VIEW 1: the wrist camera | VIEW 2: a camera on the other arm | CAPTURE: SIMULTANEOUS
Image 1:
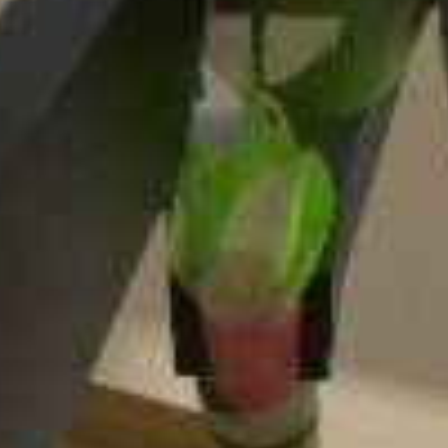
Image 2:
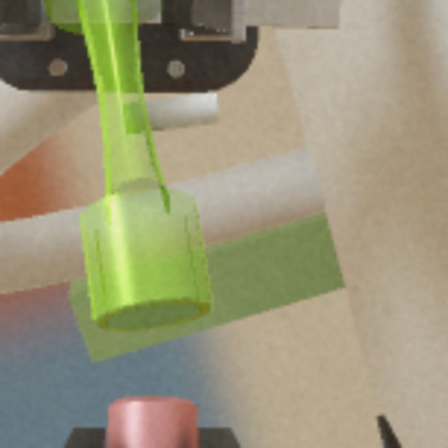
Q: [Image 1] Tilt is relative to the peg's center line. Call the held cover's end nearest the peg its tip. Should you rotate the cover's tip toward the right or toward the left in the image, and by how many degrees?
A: Toward the right, 8.7°
